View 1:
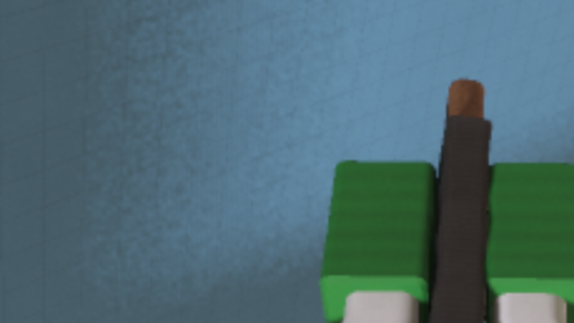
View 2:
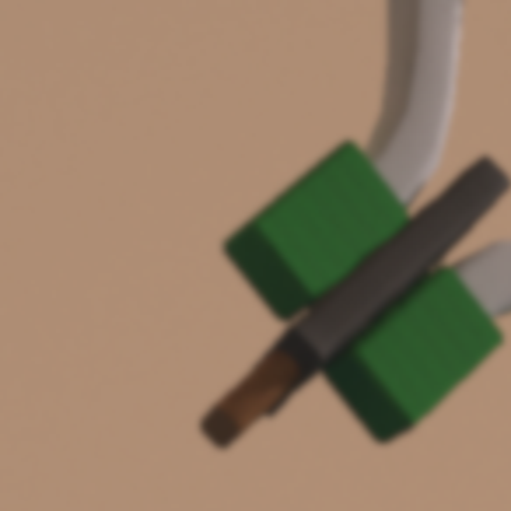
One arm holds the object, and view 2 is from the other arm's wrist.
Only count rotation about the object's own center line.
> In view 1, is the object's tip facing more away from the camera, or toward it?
Away

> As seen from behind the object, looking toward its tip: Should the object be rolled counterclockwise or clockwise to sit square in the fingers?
Counterclockwise

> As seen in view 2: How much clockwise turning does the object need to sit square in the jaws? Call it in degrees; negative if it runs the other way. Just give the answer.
8
